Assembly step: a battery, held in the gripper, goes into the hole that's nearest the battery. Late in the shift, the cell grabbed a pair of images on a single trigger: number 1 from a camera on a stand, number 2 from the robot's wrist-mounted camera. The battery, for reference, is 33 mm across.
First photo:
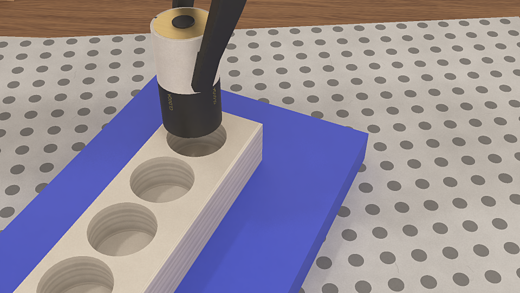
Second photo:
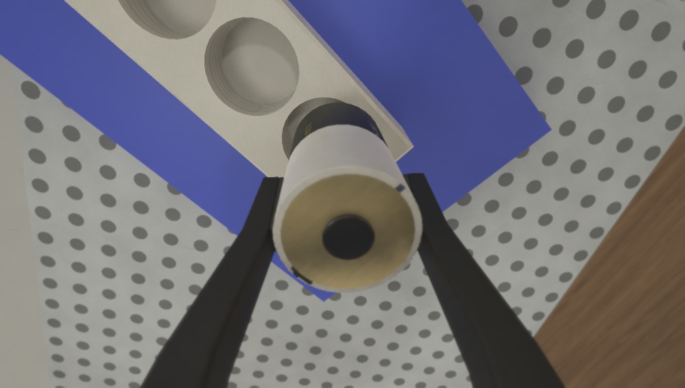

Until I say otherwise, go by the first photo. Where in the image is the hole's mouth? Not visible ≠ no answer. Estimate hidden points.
(196, 136)
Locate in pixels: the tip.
(192, 119)
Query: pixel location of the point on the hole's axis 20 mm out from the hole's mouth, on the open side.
(194, 108)
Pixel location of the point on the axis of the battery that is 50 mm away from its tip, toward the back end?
(185, 42)
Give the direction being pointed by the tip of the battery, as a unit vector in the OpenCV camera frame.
[0.00, 0.75, 0.66]
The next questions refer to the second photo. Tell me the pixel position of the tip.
(337, 146)
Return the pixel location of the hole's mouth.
(324, 140)
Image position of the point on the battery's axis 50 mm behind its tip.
(345, 211)
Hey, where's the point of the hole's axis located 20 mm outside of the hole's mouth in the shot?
(323, 158)
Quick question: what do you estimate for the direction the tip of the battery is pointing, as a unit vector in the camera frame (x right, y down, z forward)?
[-0.05, -0.44, 0.90]
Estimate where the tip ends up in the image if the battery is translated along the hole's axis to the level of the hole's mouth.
(337, 139)
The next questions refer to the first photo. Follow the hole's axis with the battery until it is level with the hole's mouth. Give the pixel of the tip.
(193, 130)
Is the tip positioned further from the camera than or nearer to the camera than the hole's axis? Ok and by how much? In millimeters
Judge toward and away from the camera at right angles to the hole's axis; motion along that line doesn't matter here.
Further, 4.8 mm
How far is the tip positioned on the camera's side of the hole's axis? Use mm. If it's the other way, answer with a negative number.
-4.8
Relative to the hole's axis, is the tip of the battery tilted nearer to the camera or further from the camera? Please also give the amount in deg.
Nearer, 1°
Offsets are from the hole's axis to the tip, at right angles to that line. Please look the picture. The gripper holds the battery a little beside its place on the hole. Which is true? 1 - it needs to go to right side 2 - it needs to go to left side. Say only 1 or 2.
1
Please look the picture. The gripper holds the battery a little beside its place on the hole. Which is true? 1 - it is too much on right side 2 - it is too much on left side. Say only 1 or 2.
2
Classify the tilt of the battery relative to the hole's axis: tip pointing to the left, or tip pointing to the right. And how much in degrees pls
Right, 1°
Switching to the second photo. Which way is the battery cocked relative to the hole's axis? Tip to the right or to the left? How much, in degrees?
Left, 2°
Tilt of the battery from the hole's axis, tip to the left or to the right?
Left
